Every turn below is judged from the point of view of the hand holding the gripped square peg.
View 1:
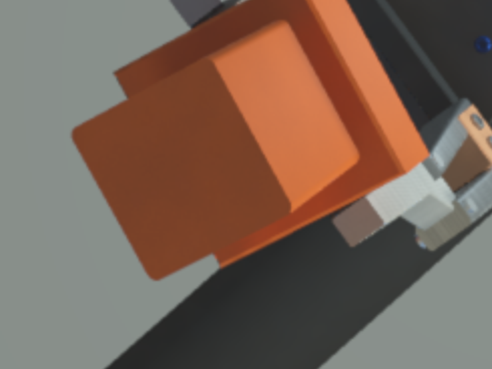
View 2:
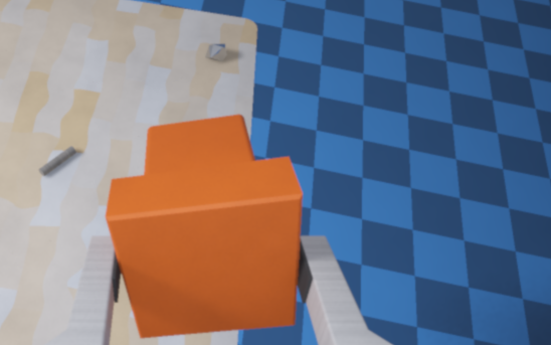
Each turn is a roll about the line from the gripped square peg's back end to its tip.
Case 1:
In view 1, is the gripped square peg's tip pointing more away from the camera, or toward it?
Toward
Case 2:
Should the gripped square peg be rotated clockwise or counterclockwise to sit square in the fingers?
Clockwise
